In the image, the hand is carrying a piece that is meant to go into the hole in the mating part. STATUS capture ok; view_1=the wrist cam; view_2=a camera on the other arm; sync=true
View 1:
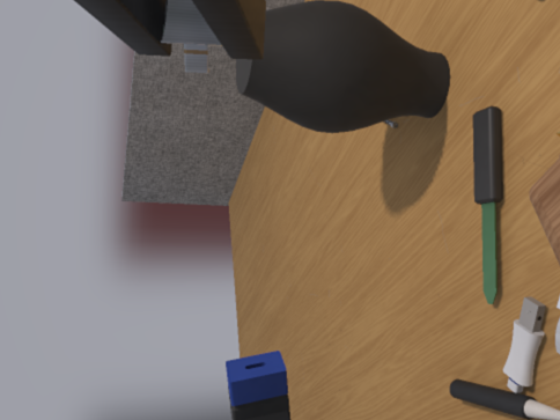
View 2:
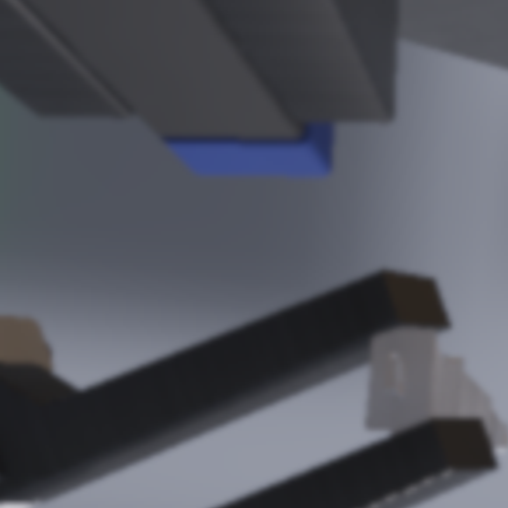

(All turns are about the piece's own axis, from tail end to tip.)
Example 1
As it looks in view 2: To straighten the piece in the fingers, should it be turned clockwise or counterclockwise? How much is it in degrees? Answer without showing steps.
Counterclockwise, 23°
